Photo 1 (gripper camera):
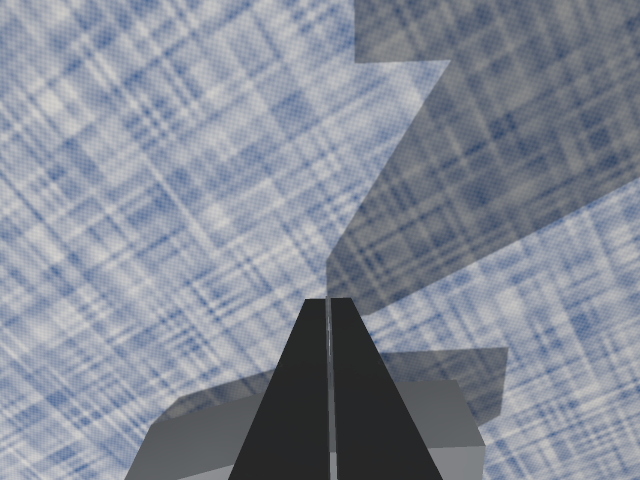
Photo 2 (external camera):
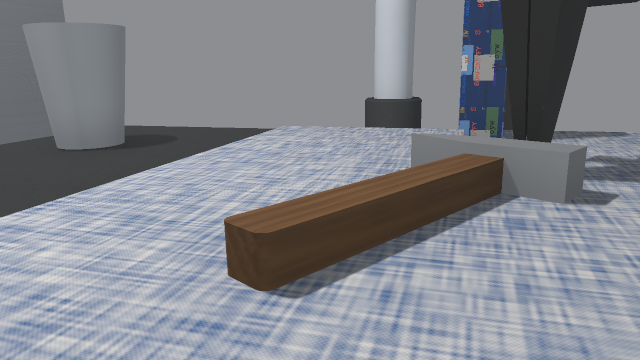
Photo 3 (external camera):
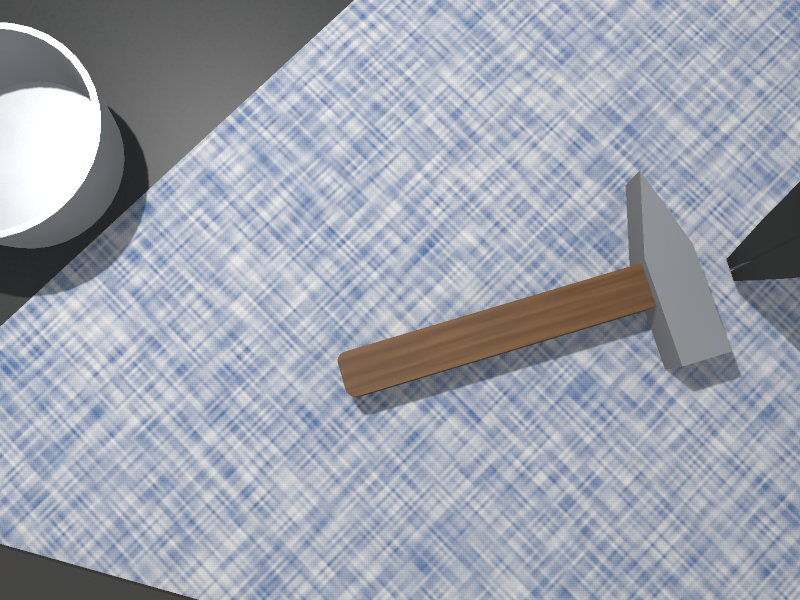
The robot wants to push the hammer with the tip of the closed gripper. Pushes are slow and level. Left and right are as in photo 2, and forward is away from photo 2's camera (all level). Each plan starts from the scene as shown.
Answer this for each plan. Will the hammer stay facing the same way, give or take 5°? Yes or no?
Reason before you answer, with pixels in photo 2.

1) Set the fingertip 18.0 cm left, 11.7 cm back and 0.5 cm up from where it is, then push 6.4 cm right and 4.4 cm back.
Center of mass: (491, 167)
Path: (204, 212) to (381, 252)
Looking along the push, its line passes 14.9 cm right of the center of mass.
Pushing on the right turns it counterclockwise.
Answer: No

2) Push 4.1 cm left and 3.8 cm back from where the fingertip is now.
Center of mass: (491, 167)
Path: (531, 159) to (488, 174)
The line of the push goes through the center of mass.
That leaves almost no lever to turn it.
Answer: Yes
